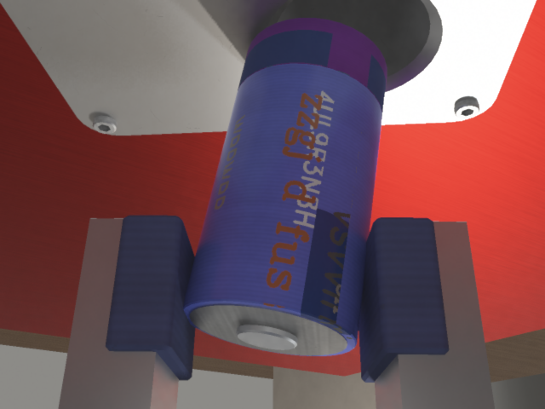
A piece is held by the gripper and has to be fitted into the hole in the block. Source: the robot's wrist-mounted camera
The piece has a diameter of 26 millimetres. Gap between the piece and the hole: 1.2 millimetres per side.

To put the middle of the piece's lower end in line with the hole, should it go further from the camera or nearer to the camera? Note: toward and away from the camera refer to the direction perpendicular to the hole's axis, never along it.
nearer
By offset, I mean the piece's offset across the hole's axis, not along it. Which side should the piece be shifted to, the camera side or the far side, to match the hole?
The camera side, 2 mm.
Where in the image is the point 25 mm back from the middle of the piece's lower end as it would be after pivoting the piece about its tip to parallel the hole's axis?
x=319, y=188
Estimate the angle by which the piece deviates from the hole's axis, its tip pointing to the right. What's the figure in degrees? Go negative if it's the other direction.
9
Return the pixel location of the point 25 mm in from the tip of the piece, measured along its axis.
x=294, y=185
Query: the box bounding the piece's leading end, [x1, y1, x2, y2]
[247, 15, 387, 111]
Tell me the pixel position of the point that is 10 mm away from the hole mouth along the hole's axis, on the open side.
x=354, y=89
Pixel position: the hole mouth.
x=351, y=45
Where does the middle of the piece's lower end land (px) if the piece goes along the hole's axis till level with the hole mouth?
x=315, y=55
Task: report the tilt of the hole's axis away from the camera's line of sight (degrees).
49
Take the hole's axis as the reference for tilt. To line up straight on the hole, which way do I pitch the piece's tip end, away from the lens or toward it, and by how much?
Toward the lens, 2°
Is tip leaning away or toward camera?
away
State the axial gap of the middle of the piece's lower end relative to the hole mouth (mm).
3
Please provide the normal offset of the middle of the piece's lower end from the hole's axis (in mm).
7
